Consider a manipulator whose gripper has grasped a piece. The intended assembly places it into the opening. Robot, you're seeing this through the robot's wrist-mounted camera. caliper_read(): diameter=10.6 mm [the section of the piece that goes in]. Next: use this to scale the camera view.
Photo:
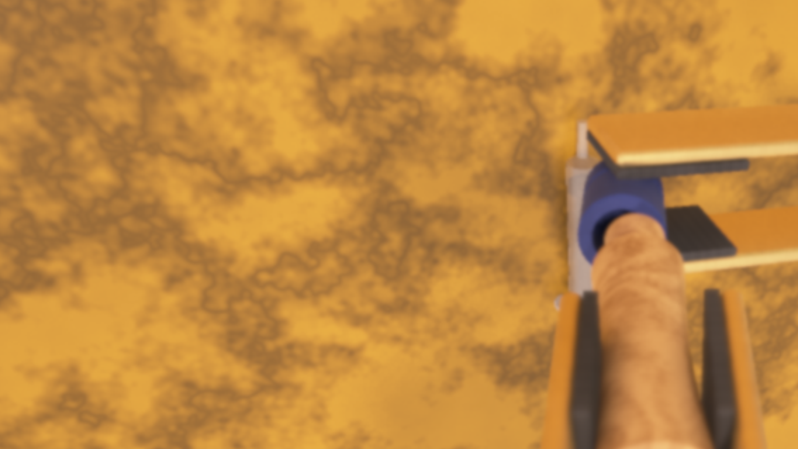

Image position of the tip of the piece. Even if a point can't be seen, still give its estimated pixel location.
(635, 240)
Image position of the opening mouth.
(622, 237)
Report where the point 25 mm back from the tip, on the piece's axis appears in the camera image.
(641, 312)
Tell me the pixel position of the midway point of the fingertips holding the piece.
(652, 348)
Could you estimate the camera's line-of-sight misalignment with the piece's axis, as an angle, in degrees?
26
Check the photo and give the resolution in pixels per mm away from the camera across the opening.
5.2
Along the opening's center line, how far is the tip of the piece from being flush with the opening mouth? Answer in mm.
1 mm
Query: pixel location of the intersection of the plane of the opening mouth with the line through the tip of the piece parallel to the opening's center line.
(635, 237)
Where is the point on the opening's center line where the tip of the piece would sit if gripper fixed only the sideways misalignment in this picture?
(621, 240)
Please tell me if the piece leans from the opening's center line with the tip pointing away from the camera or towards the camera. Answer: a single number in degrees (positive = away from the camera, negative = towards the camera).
-3
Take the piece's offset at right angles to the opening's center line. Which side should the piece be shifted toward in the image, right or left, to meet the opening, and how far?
Left, 2 mm
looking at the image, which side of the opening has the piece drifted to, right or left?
right
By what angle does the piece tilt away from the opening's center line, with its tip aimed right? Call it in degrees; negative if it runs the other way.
-3
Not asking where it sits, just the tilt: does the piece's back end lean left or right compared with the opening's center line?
Right
